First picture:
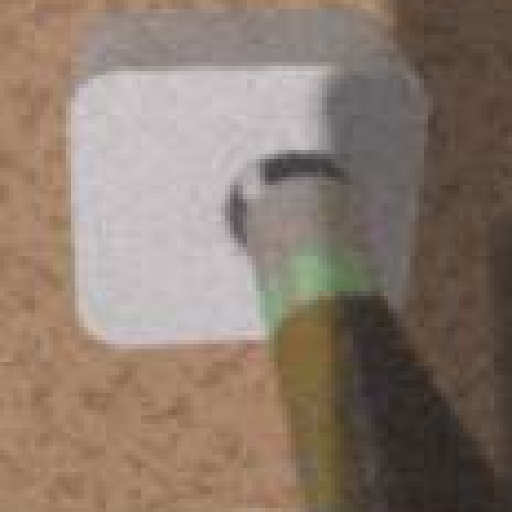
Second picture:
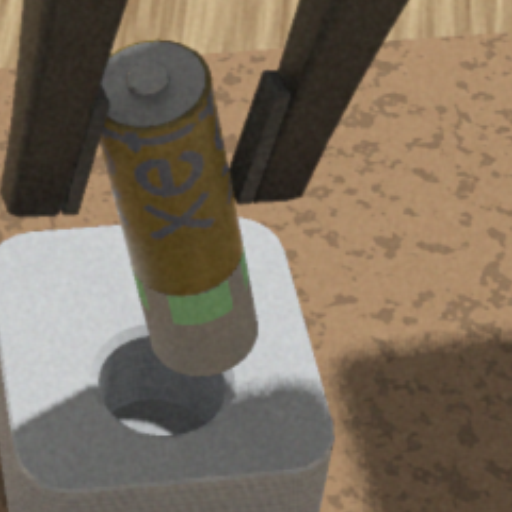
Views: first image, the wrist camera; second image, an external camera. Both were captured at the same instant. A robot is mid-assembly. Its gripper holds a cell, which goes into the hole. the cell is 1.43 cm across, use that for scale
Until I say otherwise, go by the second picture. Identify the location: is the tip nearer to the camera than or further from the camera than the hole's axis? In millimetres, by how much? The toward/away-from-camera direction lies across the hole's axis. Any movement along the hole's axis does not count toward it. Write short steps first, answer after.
The second picture: tip at (204,332), hole at (162,379)
The first picture: tip at (301,215), hole at (293,213)
Let g be the gap along the axis, d the offset away from the second picture's camera, and s the offset to the right in the second picture
s ≈ 4.8 mm
In the second picture it looks 6.7 mm out along the axis: 0.63 g + 0.78 d - 0.01 s = 6.7
In the first picture it looks 0.5 mm out along the axis: 0.57 g - 0.43 d - 0.7 s = 0.5
Solving: g = 8.3 mm, d = 2.0 mm
=> Further, 2.0 mm
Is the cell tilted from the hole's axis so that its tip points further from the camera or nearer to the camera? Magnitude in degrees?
Further, 6°
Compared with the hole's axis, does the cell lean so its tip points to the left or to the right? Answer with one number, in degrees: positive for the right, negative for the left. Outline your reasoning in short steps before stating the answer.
Tip at (204,332)
50 mm back along its center line: (148,83)
If it were straight, that would be at (239,55)
The difference has a component of 86.5 px to the left
At about 8.77 px/mm, that's 86.5 / 8.77 = 9.9 mm
Its tail end leans asin(9.9 / 50) = 11° that way, so its tip points to the right
=> 11
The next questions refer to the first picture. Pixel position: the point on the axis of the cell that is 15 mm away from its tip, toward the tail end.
(327,312)
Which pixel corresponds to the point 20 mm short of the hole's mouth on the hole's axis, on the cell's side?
(321,309)
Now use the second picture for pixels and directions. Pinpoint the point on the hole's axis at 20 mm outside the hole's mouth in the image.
(173,281)
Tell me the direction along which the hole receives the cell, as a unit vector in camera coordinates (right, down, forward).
[-0.02, 0.70, 0.71]
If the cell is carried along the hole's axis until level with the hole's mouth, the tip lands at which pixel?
(199,372)
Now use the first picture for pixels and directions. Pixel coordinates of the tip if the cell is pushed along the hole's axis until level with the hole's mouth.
(290,180)
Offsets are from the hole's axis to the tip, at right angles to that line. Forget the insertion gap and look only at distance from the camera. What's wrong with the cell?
Too close to the camera.
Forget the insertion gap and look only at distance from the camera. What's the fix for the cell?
Move it away from the camera.
